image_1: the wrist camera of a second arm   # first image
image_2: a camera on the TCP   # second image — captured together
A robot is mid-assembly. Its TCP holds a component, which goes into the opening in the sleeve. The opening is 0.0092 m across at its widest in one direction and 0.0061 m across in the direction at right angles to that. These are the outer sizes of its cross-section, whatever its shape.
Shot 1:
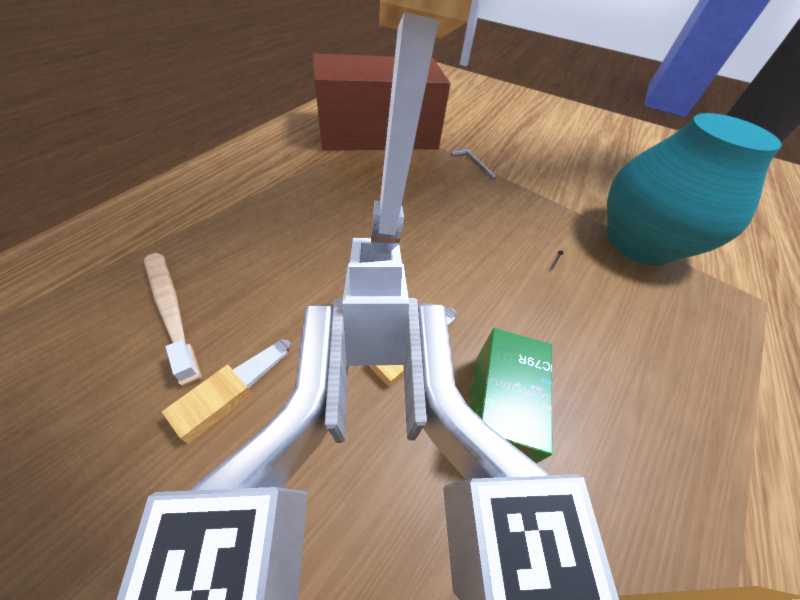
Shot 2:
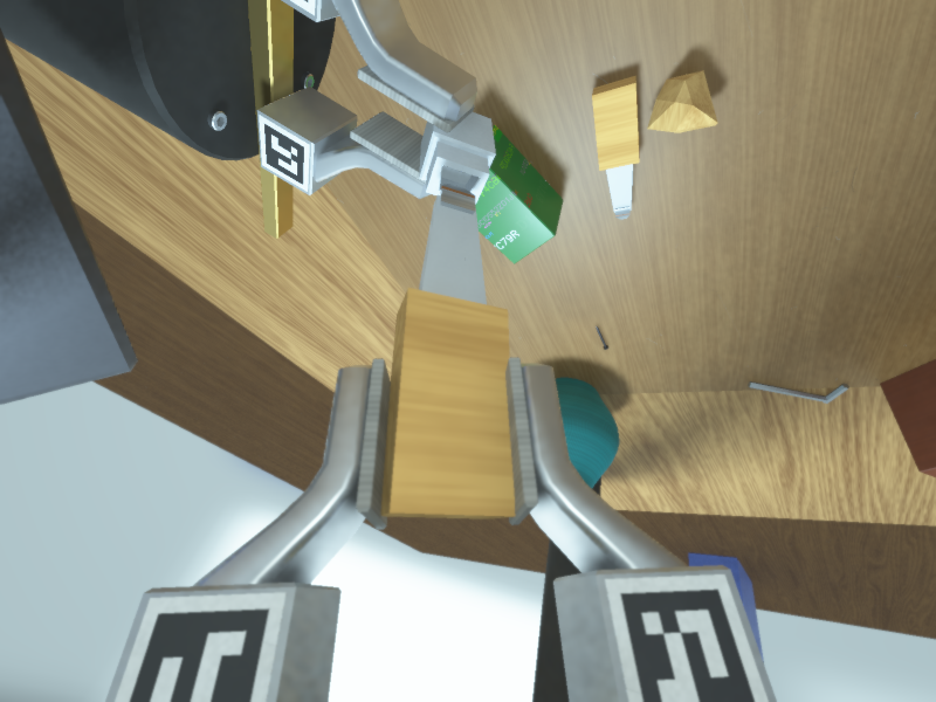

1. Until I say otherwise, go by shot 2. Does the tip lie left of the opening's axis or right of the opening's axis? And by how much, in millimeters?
left, 0.5 mm
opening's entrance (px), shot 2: [457, 183]
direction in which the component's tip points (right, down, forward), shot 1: [-0.16, 0.82, 0.54]

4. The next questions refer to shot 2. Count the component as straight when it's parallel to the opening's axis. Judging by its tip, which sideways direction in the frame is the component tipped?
Right
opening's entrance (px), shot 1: [375, 251]
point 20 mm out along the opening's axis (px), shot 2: [459, 240]
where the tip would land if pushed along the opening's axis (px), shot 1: [382, 251]
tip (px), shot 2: [455, 188]
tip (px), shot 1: [382, 250]
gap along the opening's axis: 0.3 mm
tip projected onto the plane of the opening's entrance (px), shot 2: [455, 188]
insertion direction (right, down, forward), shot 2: [-0.04, -0.84, 0.54]

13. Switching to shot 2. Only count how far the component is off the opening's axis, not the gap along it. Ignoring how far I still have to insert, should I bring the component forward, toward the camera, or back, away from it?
I should bring it forward.

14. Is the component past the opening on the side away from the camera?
Yes
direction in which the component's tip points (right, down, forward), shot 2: [0.01, -0.90, 0.44]
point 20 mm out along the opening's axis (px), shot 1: [375, 140]
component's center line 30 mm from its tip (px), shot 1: [409, 67]

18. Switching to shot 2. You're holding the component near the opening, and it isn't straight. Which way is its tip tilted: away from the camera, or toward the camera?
toward

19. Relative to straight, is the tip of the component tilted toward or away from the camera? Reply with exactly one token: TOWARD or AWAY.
TOWARD

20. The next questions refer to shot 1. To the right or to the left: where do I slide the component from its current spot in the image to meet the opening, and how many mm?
To the left, 1.4 mm
